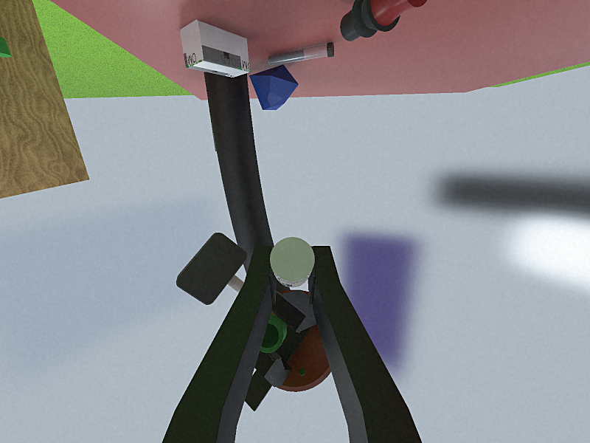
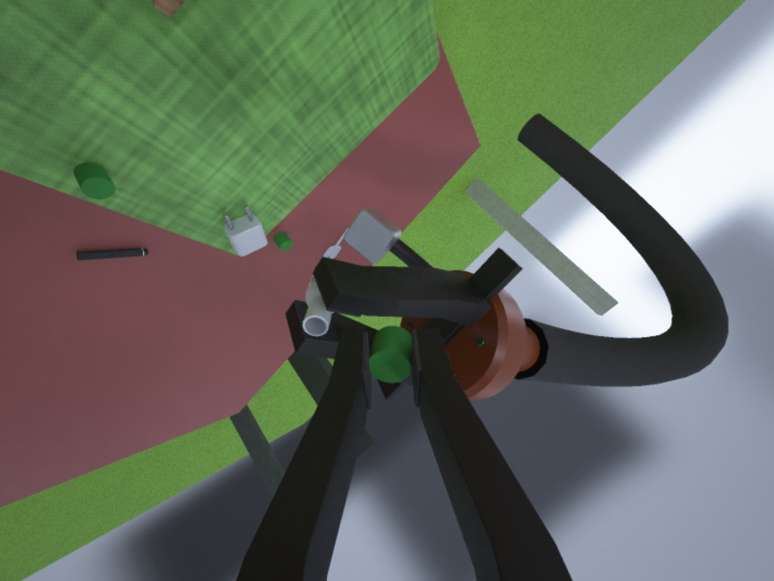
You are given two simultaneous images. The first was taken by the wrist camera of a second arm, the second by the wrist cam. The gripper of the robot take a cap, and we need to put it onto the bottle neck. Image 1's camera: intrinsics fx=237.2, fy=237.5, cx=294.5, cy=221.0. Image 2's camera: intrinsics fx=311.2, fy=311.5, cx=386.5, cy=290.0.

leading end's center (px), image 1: [267, 335]
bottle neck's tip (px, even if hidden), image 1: [292, 275]
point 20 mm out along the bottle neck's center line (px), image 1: [292, 280]
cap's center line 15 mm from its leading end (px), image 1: [272, 329]
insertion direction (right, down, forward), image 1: [0.01, -0.36, -0.93]
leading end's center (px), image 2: [393, 341]
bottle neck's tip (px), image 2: [315, 326]
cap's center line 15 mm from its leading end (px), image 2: [389, 366]
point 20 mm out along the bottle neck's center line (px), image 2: [305, 360]
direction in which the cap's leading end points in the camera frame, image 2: [0.13, -0.50, 0.85]
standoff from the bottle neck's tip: 1.3 mm
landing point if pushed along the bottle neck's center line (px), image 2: [393, 339]
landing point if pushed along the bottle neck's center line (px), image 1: [267, 335]
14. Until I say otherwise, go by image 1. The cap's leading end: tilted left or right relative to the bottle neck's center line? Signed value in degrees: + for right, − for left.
-6
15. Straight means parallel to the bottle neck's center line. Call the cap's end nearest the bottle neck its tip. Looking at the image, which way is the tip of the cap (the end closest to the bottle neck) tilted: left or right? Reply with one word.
left
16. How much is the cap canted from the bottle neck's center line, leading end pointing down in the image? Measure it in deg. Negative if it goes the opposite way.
+7
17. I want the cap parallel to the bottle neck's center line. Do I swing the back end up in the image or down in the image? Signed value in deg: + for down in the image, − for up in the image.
+7
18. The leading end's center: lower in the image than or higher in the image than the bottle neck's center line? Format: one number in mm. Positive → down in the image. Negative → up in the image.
+30.1
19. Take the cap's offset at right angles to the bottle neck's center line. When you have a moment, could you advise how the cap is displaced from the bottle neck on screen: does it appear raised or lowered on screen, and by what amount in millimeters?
Lowered, 30.1 mm
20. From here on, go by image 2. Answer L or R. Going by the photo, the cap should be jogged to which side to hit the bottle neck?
L
